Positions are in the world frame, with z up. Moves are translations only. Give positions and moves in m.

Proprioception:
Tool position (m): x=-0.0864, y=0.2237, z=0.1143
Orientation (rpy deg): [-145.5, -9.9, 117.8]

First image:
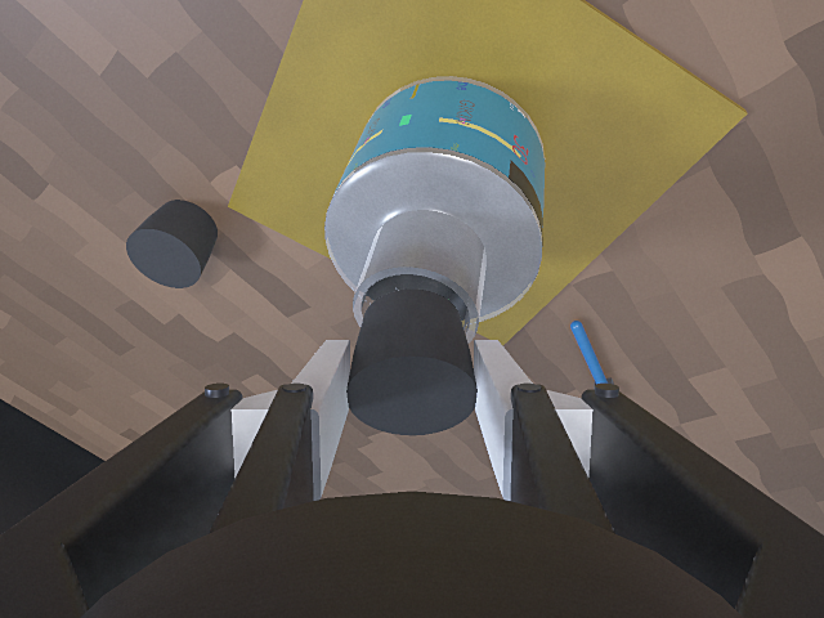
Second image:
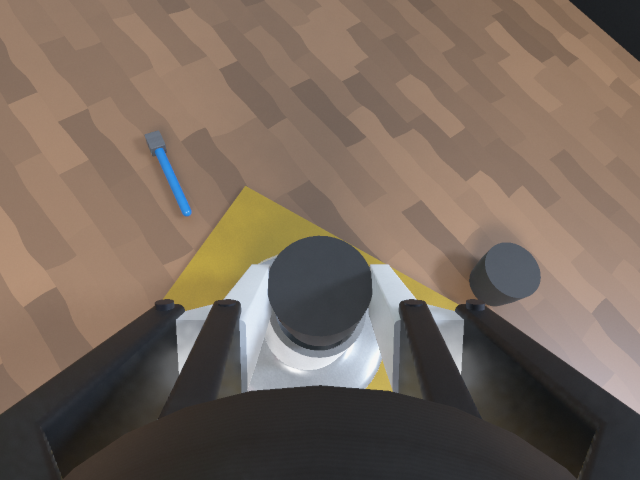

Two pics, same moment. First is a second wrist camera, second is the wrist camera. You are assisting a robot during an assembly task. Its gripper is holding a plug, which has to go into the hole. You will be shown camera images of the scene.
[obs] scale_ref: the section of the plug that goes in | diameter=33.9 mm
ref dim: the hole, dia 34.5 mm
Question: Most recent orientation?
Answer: [-145.5, -9.9, 117.8]
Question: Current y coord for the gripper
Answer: 0.2237
